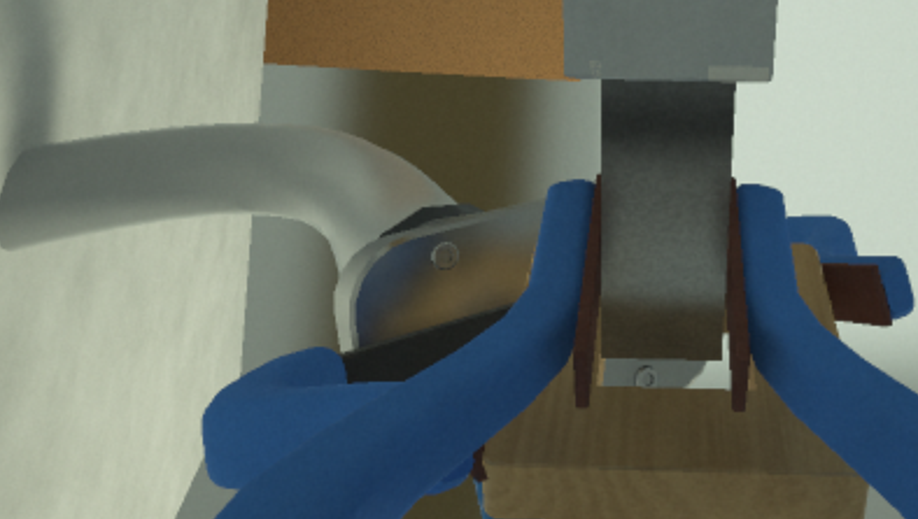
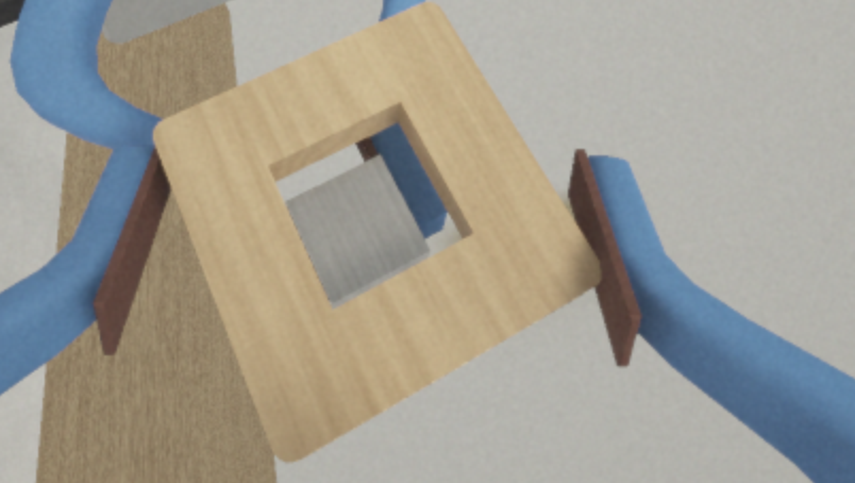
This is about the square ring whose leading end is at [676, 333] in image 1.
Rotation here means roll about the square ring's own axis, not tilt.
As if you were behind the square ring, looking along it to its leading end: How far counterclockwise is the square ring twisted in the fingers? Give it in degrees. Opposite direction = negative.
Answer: 28
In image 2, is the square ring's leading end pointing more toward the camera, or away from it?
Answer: away
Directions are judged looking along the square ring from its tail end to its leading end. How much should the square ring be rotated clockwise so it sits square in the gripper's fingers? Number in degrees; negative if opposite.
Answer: 28
